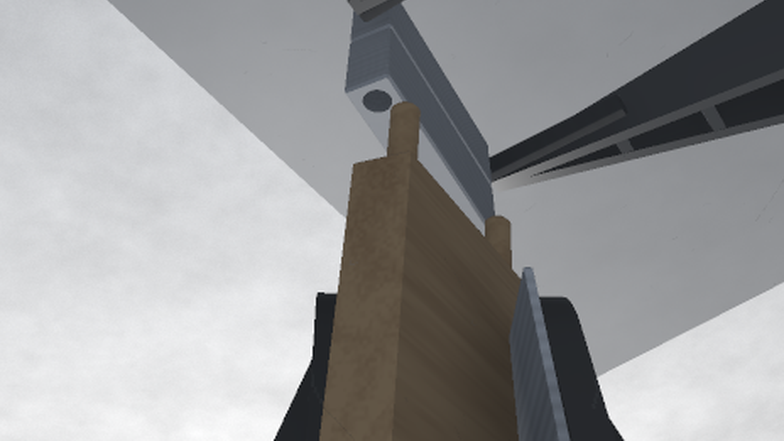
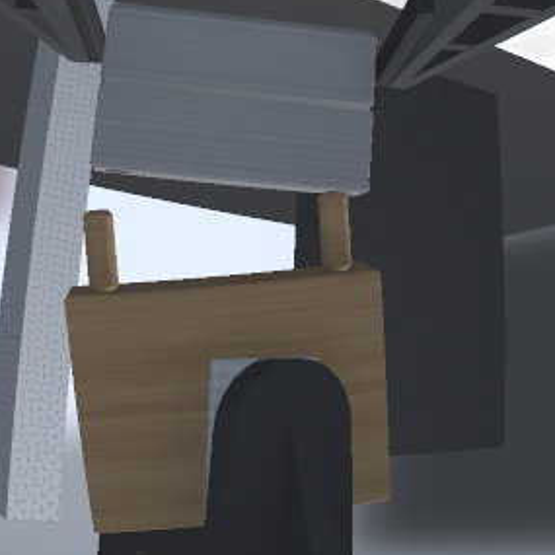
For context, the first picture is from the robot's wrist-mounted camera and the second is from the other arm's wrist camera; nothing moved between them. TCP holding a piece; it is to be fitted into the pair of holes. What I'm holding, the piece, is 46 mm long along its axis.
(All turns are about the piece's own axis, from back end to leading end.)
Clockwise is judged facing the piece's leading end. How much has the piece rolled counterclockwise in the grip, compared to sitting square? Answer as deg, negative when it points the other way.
-31

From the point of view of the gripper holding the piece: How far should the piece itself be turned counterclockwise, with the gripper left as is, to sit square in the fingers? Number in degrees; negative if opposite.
-31
